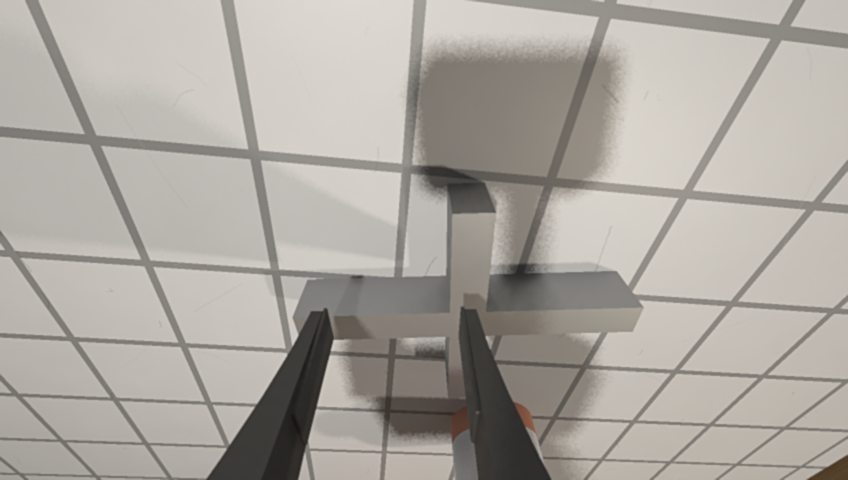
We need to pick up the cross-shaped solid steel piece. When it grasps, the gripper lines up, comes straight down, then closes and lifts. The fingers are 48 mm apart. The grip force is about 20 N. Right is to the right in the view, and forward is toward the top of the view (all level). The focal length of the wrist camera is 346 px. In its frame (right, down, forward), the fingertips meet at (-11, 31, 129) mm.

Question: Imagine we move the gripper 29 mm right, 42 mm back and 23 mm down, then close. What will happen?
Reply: It's held firmly, and lifts cleanly.
